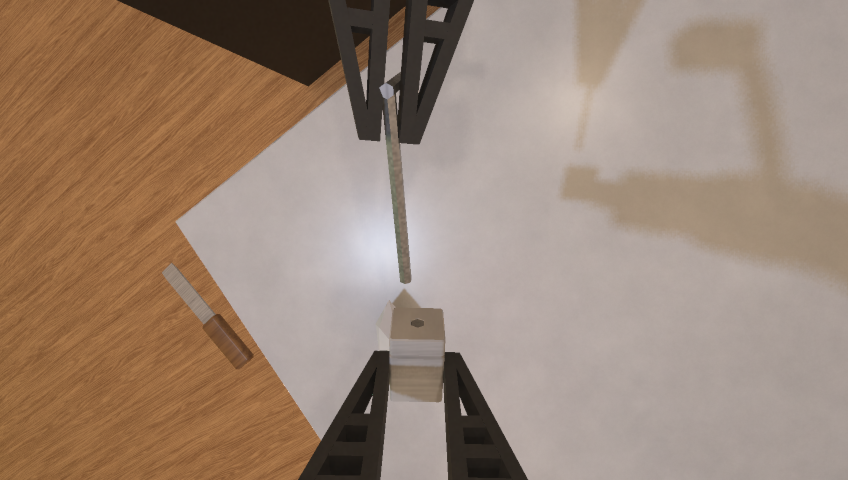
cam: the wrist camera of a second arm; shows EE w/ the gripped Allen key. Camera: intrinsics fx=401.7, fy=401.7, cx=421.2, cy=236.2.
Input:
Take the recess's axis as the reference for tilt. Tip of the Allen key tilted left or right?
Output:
Right

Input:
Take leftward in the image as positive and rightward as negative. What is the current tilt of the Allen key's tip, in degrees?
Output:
-5°

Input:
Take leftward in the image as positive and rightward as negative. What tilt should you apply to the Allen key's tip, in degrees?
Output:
5°

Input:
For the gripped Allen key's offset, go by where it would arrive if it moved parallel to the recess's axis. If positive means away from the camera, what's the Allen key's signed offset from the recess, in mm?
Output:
+4.8 mm

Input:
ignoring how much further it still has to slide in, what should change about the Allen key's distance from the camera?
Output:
make it closer

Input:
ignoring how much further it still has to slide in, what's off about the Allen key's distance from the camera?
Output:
it's too far

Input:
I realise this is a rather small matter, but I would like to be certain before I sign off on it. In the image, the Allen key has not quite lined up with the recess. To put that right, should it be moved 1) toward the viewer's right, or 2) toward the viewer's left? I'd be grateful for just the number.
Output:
1

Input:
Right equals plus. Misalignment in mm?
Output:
-3.6 mm

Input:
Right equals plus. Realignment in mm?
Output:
3.6 mm

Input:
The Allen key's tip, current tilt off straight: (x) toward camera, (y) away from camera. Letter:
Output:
y

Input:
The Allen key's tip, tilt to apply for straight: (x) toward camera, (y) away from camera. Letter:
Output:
x

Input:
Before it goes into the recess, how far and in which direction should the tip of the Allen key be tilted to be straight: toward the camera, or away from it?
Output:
5° toward the camera
